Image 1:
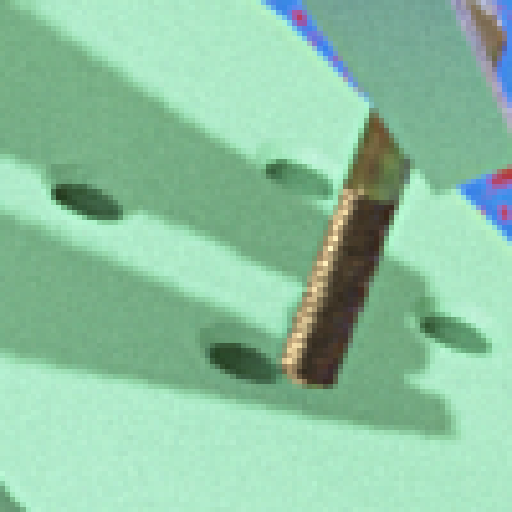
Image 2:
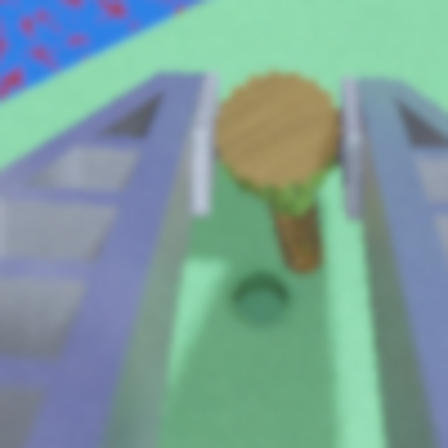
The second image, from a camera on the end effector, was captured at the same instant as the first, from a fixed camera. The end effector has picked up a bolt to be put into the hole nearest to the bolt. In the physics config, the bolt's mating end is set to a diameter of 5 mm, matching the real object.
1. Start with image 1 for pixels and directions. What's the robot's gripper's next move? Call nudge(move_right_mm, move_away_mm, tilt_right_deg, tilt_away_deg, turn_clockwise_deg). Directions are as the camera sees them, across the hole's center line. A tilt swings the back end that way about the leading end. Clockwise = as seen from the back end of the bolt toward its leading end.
nudge(-5.0, 3.3, 1, -5, 0)
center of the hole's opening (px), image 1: [247, 353]
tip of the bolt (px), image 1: [306, 375]
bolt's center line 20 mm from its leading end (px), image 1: [385, 156]
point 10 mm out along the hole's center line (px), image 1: [287, 251]
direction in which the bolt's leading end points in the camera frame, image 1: [-0.34, 0.88, 0.33]
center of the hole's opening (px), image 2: [261, 293]
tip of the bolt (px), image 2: [303, 255]
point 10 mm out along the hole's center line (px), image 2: [261, 261]
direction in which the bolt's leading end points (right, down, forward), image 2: [0.03, 0.56, 0.83]
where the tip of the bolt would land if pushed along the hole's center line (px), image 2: [302, 261]
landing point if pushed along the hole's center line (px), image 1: [298, 395]
